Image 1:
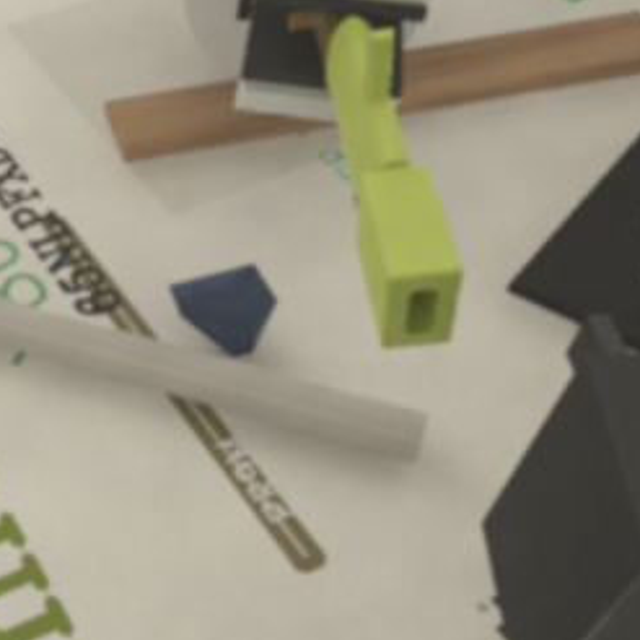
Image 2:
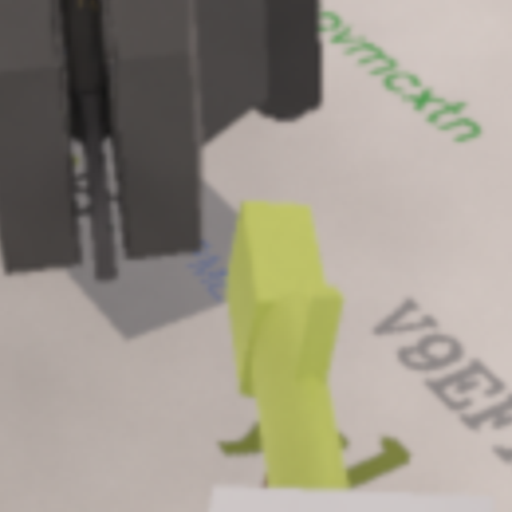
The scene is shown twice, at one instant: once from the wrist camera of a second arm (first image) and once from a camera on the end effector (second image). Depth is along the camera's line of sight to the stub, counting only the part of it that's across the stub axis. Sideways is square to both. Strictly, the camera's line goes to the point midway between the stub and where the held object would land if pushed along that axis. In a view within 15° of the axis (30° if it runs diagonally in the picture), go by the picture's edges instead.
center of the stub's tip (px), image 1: [586, 335]
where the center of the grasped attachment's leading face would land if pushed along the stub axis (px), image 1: [426, 329]
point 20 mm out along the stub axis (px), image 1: [519, 197]
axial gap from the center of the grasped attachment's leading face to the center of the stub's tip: 2.2 mm

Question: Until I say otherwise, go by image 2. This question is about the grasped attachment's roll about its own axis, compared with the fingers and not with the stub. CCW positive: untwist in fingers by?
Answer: +11.1°

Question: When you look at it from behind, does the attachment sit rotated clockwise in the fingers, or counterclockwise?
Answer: clockwise
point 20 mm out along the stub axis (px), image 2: [119, 402]
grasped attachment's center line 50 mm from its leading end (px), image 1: [338, 22]
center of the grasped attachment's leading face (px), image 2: [267, 246]
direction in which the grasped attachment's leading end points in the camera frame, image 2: [-0.13, -0.41, 0.90]
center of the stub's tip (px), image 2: [104, 256]

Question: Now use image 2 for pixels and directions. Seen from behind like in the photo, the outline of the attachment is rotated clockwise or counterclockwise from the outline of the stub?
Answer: clockwise

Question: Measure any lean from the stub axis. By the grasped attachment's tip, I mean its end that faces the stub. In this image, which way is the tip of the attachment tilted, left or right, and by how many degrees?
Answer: Right, 2.0 degrees
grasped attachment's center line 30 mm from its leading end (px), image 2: [304, 472]
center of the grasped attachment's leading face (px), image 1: [421, 312]
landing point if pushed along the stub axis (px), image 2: [264, 231]
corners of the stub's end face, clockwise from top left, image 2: [91, 232], [114, 230], [118, 279], [95, 282]
